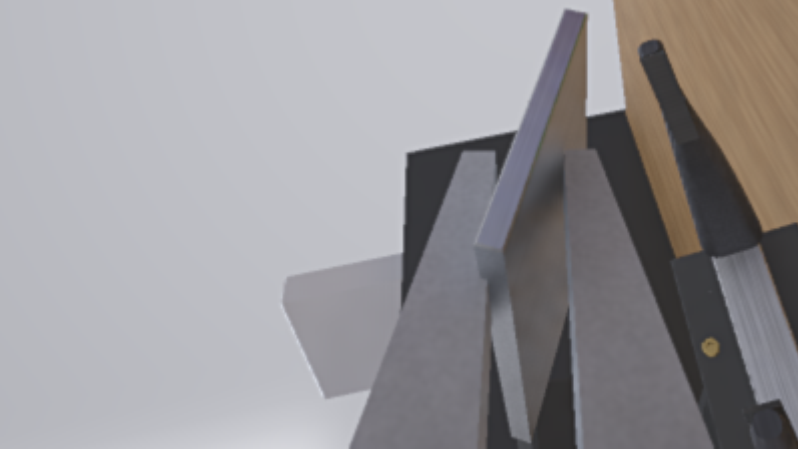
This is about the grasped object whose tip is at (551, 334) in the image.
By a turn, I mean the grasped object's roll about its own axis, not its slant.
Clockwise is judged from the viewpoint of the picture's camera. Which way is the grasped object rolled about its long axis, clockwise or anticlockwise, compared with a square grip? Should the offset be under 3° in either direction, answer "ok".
clockwise
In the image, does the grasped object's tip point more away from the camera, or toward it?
away
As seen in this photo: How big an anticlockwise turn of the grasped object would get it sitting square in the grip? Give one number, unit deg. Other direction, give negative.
18.2
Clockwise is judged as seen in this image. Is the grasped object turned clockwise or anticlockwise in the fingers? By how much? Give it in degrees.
clockwise, 18.2°
